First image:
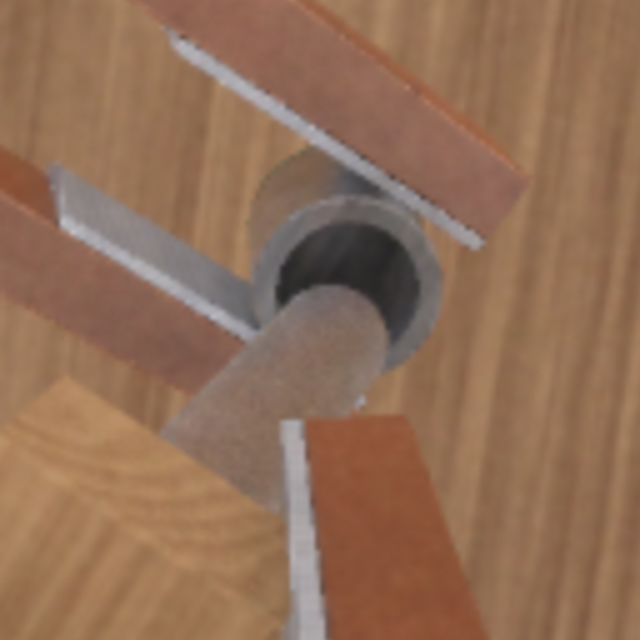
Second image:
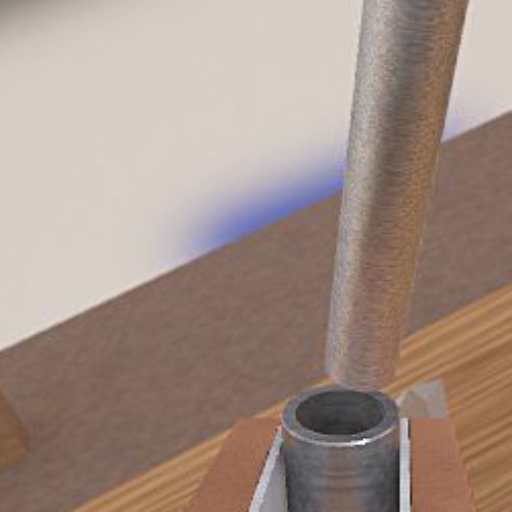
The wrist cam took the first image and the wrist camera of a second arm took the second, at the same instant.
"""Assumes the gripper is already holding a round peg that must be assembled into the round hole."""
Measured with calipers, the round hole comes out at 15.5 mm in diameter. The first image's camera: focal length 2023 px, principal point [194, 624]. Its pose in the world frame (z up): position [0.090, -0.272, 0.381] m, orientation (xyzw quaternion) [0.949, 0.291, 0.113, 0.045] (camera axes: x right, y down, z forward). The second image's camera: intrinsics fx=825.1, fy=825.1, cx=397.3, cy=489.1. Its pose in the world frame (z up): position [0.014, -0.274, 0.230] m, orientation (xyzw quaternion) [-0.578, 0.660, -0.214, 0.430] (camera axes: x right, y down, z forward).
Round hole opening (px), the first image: [347, 292]
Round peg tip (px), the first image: [331, 341]
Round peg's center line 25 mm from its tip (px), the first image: [272, 410]
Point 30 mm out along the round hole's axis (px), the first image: [366, 376]
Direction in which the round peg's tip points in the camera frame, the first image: [0.28, -0.38, 0.88]
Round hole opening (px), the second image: [340, 412]
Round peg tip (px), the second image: [360, 366]
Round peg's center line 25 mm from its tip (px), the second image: [380, 233]
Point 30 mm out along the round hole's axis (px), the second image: [334, 237]
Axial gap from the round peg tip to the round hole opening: 8.7 mm
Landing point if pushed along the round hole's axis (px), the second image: [361, 412]
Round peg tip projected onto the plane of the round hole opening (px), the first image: [327, 318]
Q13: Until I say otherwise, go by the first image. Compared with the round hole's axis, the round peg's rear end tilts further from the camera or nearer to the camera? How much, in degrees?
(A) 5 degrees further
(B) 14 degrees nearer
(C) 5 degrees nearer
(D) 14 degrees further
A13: C
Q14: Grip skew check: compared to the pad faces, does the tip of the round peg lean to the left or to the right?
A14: Right
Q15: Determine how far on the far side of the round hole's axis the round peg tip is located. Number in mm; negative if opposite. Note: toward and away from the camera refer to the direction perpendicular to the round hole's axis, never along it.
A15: 2.3
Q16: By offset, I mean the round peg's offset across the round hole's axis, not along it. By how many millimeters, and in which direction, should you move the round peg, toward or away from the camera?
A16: 2.3 mm toward the camera
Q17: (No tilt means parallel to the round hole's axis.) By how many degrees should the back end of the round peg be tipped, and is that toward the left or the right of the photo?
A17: 15°, toward the right.
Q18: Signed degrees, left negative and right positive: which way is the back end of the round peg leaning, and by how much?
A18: -15°
